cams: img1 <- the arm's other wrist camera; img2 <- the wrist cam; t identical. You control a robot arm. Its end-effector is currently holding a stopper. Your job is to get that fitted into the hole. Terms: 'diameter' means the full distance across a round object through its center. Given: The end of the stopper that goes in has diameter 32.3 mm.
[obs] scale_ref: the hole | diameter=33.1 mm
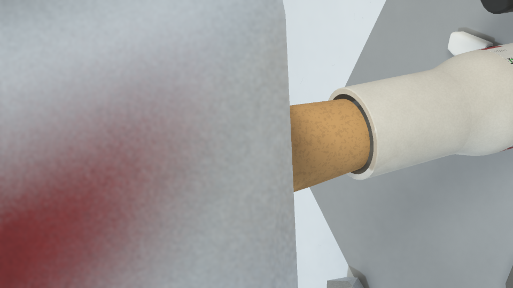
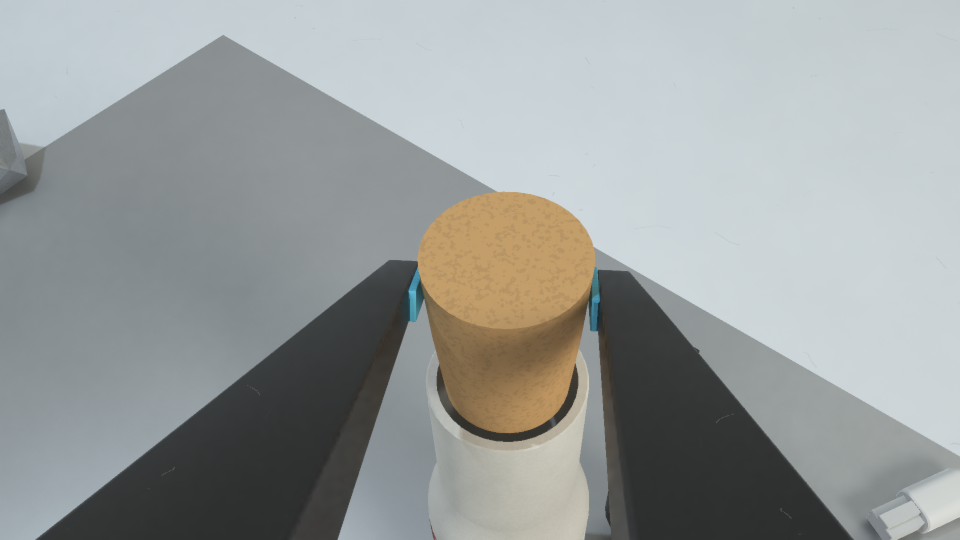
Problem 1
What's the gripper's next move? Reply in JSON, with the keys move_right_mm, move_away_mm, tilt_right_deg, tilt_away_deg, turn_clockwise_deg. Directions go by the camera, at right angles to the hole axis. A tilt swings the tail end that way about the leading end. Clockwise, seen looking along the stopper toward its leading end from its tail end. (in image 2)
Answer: {"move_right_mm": 0.0, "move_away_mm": -0.1, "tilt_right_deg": 0, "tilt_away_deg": 0, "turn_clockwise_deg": 0}
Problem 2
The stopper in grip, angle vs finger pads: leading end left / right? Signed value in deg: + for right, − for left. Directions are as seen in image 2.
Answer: 0
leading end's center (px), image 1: (348, 134)
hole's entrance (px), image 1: (348, 134)
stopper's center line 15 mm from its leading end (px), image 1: (315, 142)
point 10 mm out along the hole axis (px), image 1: (327, 139)
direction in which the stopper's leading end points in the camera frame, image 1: [0.92, -0.21, 0.34]
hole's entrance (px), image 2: (507, 377)
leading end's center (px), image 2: (507, 377)
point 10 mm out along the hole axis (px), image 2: (507, 354)
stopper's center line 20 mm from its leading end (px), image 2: (506, 328)
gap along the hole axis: 0.2 mm
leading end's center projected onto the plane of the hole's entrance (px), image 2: (507, 377)
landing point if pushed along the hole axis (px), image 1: (348, 134)
